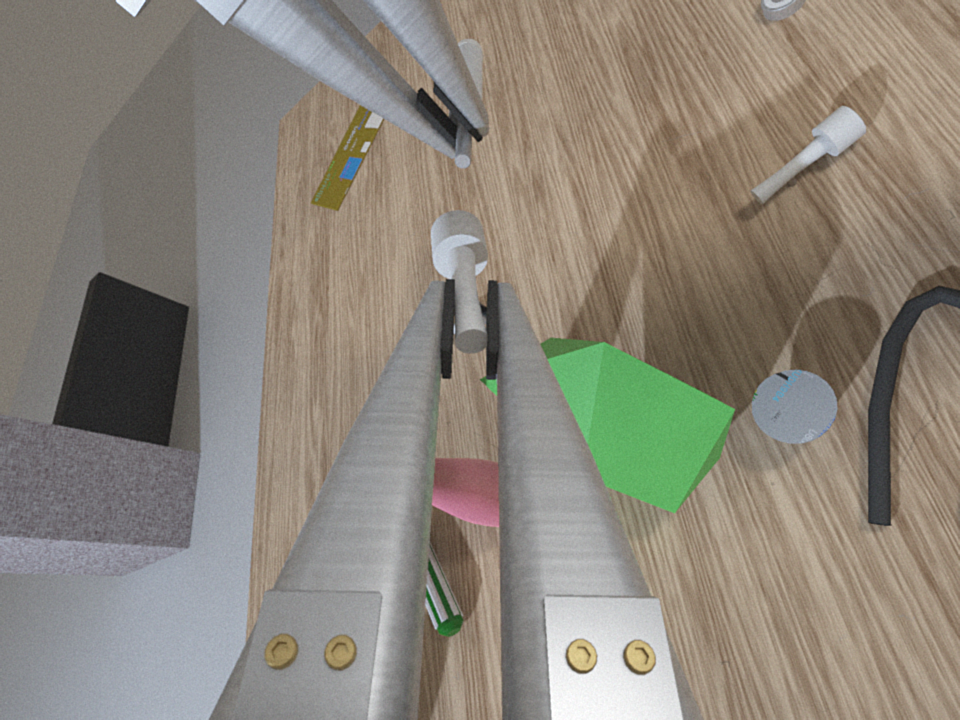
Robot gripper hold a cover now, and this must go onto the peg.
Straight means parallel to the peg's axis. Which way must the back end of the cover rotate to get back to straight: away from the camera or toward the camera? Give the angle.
Away from the camera, 4°

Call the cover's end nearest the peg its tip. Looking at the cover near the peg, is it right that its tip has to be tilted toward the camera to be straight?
Yes

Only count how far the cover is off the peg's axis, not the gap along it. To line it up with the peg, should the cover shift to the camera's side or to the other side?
the camera's side

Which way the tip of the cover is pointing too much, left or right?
It points too much to the left.

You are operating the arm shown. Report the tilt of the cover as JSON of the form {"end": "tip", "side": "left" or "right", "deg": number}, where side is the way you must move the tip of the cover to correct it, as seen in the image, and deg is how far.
{"end": "tip", "side": "right", "deg": 6}

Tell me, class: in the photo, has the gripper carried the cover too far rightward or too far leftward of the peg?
It has carried it too far leftward.
